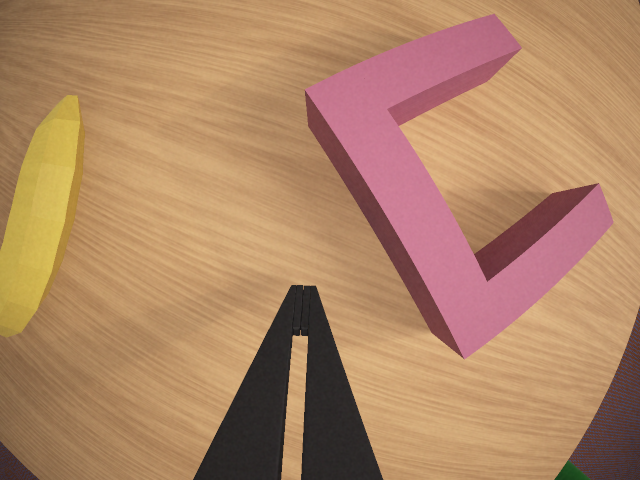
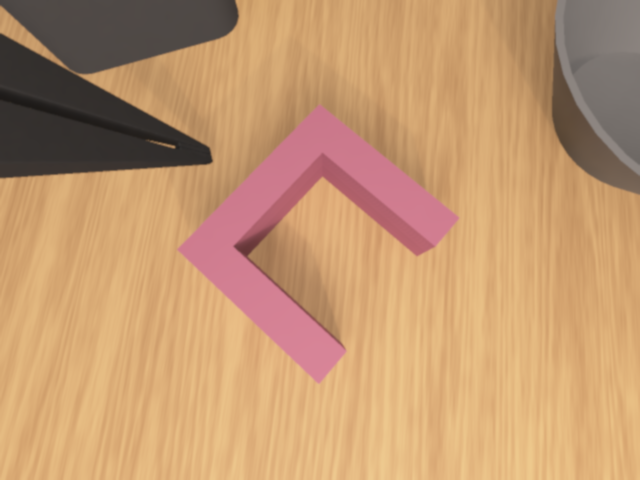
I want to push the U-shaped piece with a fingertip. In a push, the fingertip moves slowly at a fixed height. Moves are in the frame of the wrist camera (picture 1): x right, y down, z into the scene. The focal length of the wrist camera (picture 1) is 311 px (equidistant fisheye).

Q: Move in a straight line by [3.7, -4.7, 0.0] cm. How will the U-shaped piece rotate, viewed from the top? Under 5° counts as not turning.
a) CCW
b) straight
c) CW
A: c
